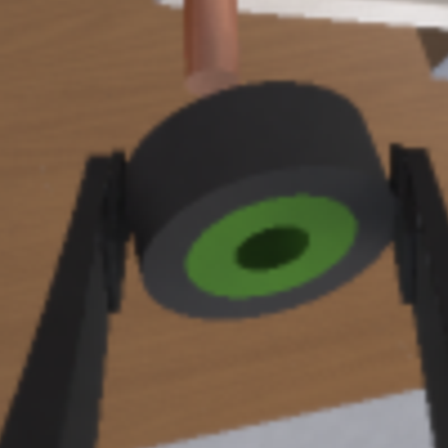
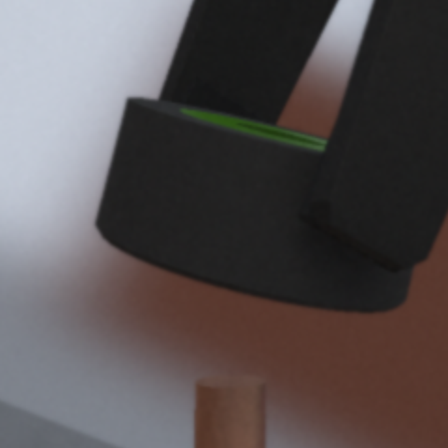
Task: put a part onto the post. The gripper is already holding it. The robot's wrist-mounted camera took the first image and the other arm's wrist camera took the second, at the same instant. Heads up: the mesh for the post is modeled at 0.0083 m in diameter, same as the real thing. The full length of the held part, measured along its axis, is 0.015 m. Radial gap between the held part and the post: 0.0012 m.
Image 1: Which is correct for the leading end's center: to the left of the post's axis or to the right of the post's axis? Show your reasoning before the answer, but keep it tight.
Leading end at (245, 162), post at (213, 83)
Gap along the axis ≈ 13.4 mm
Pushed straight on, it lands at (241, 82)
Its miss has a component of 28.0 px right
Scale that way ≈ 6.71 px/mm
Offset = 28.0 / 6.71 = 4.2 mm
Answer: right
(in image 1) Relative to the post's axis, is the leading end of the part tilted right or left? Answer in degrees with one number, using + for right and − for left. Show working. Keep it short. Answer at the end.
Leading end at (245, 162)
10 mm back along its center line: (262, 218)
If it were straight, that would be at (248, 225)
The difference has a component of 14.3 px right
At about 7.16 px/mm, that's 14.3 / 7.16 = 2.0 mm
Its tail end leans asin(2.0 / 10) = 12° that way, so its leading end points left
Answer: -12
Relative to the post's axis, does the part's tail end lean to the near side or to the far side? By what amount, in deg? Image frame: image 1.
9° to the near side
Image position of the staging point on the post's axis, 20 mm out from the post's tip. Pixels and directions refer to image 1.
(217, 205)
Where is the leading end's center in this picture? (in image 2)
(249, 264)
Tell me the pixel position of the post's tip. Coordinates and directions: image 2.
(230, 381)
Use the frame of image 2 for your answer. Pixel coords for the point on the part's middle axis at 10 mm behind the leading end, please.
(270, 178)
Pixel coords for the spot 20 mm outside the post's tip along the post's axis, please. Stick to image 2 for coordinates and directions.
(231, 204)
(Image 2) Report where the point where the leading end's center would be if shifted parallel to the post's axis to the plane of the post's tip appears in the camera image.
(248, 386)
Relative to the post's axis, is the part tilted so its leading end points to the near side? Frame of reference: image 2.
no
